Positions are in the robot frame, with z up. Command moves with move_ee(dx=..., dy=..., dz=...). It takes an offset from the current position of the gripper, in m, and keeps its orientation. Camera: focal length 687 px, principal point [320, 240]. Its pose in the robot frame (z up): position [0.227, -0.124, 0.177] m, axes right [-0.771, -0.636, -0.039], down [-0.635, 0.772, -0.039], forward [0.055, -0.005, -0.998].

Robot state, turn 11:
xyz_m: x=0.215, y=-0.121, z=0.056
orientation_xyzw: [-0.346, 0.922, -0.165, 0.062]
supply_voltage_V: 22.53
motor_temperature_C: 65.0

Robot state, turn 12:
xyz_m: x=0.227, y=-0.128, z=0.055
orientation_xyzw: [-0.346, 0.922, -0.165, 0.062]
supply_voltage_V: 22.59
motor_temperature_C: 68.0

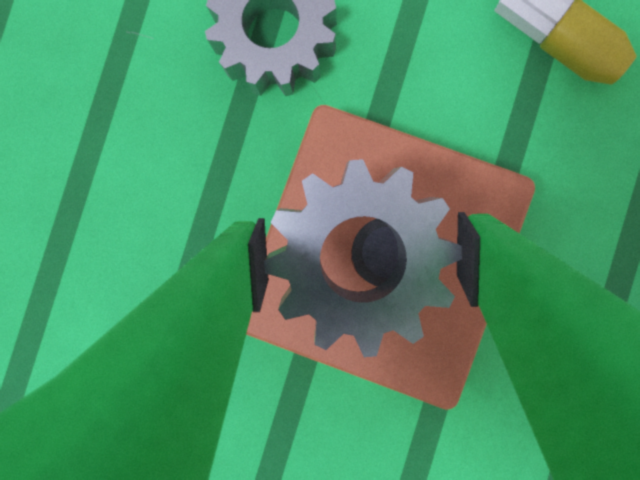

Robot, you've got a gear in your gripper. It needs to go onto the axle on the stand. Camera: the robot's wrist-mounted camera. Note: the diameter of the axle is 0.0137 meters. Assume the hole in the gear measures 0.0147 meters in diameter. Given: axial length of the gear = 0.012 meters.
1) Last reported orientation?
[-0.346, 0.922, -0.165, 0.062]
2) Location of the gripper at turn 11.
x=0.215, y=-0.121, z=0.056
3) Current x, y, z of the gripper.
x=0.227, y=-0.128, z=0.055
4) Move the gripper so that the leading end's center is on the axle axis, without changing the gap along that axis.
move_ee(dx=-0.004, dy=-0.004, dz=0.000)
